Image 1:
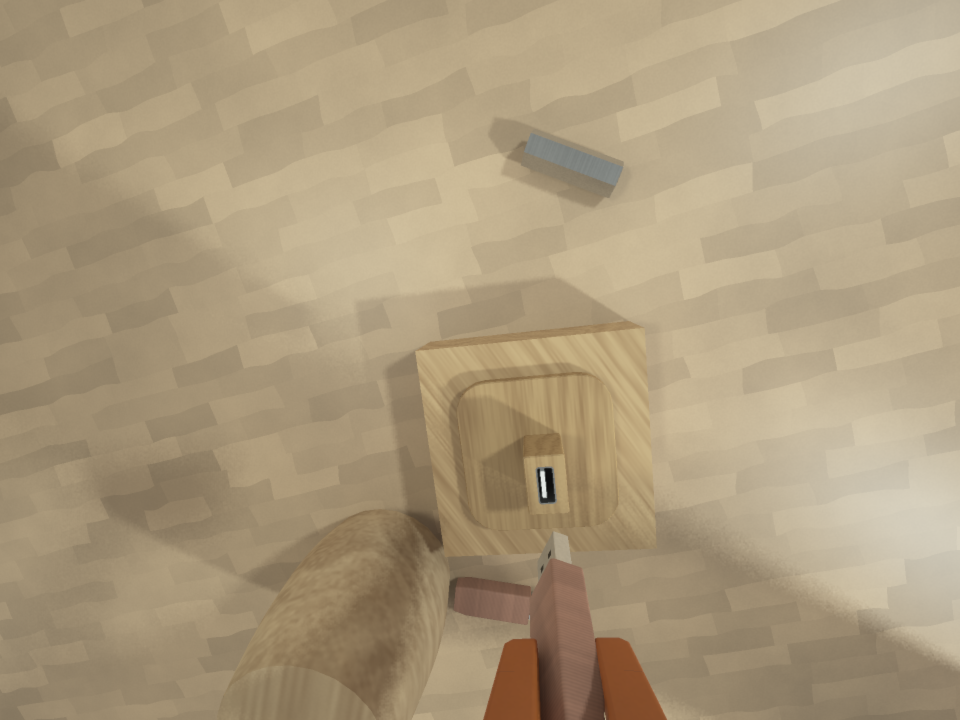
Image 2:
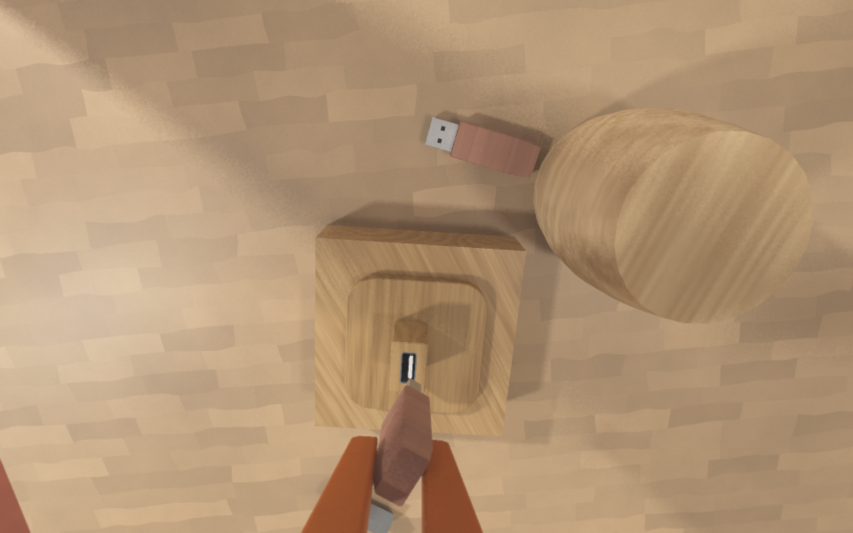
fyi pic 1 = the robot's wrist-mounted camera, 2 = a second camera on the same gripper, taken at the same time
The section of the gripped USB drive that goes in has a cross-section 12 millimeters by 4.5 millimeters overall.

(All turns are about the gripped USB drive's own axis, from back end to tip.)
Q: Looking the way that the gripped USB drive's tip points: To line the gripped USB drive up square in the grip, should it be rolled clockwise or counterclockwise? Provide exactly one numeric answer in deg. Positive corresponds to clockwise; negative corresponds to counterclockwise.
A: -27
